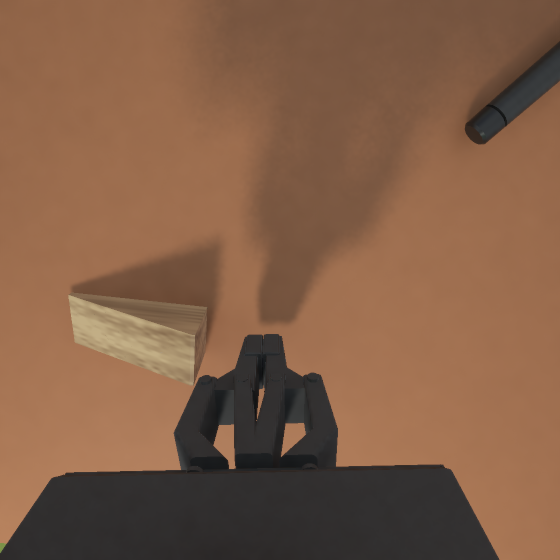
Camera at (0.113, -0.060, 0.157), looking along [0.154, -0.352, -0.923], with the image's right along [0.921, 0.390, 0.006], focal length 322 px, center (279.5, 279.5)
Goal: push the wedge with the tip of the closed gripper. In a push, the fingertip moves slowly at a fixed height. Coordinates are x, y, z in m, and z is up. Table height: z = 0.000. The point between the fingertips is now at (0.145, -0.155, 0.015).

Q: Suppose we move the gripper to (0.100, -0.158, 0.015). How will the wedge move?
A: It slides, and turns counterclockwise by about 10° (seen from above).

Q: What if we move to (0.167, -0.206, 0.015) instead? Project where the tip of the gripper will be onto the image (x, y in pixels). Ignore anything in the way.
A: (267, 429)
